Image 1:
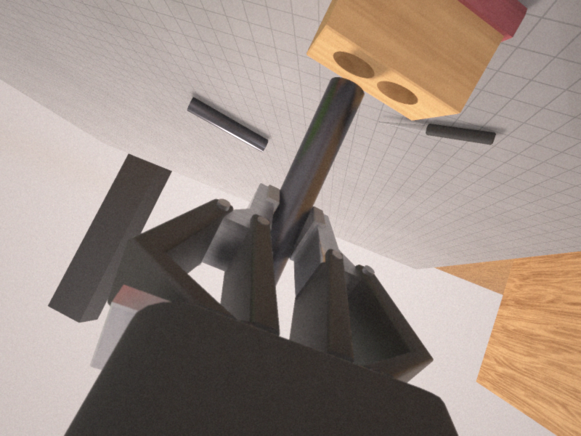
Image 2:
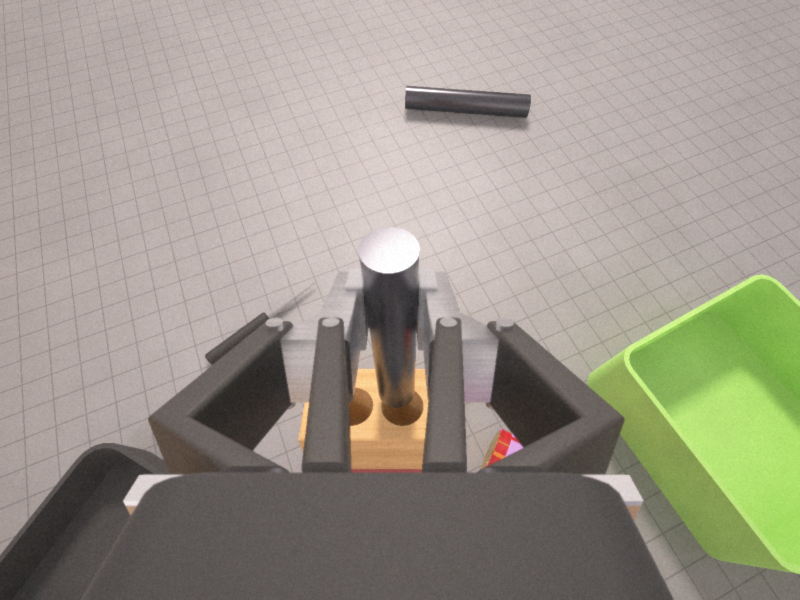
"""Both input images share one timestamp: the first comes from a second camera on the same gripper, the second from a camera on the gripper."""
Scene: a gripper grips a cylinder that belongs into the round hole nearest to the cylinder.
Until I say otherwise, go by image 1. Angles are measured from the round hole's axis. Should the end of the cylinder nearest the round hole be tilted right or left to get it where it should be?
right
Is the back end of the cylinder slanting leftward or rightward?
It slants rightward.
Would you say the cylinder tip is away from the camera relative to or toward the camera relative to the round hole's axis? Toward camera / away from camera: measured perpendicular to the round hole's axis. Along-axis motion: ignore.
Away
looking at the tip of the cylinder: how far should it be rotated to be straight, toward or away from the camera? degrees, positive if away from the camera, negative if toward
-7°
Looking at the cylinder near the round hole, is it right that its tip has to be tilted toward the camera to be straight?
Yes
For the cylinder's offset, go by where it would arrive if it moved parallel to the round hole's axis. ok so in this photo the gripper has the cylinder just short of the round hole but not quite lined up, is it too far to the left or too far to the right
too far to the right
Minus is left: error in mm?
2.1 mm
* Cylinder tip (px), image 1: [347, 88]
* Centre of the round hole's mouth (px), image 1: [353, 65]
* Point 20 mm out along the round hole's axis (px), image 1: [332, 106]
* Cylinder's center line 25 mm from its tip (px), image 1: [324, 136]
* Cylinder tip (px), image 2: [396, 390]
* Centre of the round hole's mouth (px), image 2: [402, 405]
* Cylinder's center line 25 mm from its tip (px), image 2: [395, 367]
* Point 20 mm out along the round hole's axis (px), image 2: [402, 384]
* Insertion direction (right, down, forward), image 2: [0.00, 0.68, 0.74]
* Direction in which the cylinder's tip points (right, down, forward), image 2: [0.02, 0.58, 0.81]
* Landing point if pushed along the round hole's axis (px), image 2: [396, 399]
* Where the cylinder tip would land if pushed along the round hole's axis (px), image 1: [356, 70]
